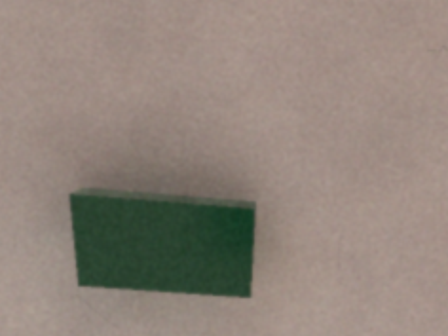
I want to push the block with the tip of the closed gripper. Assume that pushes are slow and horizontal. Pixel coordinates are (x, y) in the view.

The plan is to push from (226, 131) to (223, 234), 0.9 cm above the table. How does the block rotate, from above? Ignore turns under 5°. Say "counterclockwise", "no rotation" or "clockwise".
clockwise
